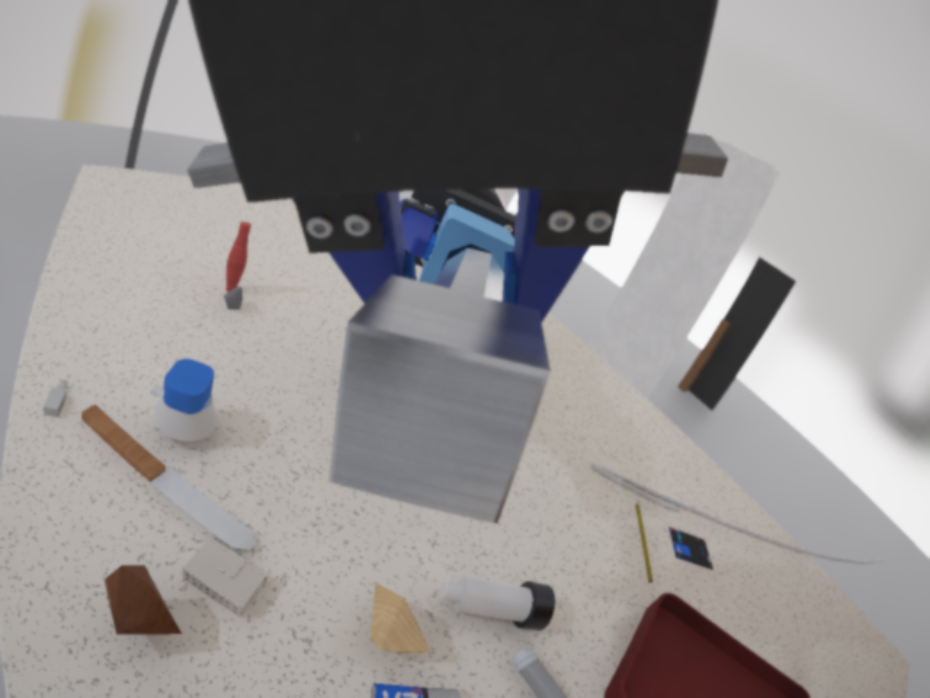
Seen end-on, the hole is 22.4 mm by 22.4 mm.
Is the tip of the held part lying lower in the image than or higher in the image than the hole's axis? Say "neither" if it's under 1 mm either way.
Higher
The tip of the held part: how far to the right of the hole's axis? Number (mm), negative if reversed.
+1
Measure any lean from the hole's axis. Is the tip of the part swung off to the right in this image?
Yes.
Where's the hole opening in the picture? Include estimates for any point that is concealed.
[469, 271]
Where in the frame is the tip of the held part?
[473, 279]
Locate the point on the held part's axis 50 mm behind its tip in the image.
[460, 321]
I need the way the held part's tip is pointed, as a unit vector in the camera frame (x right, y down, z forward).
[0.10, -0.37, 0.93]
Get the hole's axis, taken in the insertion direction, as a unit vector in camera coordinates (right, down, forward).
[0.00, -0.37, 0.93]
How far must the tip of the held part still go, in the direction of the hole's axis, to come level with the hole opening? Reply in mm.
Hard to tell from nearly end-on: probably 1 to 23 mm. A side view would help.
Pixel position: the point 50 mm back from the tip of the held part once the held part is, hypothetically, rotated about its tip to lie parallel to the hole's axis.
[478, 321]
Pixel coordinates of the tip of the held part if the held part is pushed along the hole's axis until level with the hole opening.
[471, 268]
